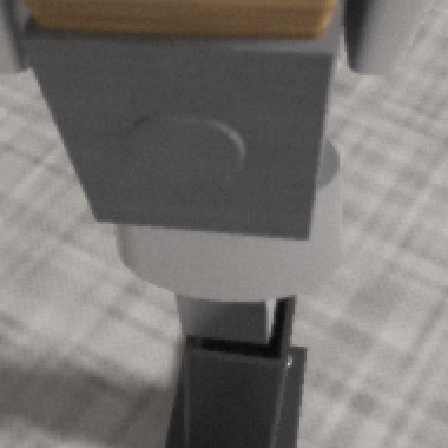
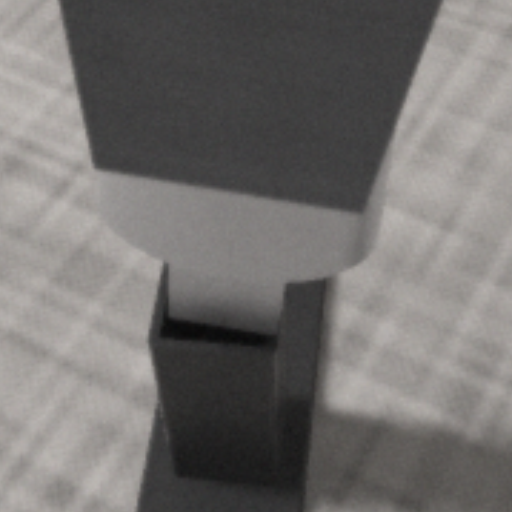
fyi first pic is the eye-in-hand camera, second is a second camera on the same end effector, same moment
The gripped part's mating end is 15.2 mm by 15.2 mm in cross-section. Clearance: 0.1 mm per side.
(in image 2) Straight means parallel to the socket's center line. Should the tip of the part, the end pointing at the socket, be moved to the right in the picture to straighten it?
Yes

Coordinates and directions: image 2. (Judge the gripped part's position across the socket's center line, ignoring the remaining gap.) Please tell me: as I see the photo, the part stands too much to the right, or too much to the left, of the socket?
Too much to the right
